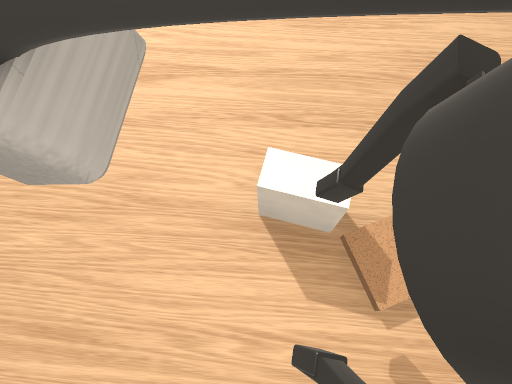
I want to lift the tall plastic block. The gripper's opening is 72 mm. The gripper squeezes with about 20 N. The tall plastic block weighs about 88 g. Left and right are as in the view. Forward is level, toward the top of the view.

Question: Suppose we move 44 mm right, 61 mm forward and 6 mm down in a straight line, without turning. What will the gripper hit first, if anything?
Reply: Nothing
